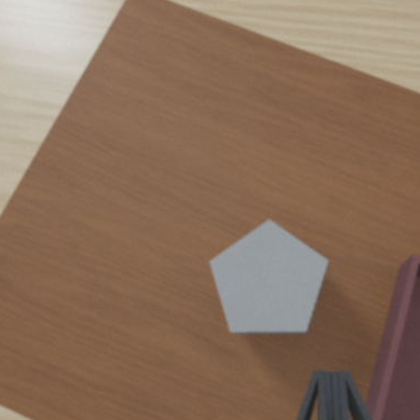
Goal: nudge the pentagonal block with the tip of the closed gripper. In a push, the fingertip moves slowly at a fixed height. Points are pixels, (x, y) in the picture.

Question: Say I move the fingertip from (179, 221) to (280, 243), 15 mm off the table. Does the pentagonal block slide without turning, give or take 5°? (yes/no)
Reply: no
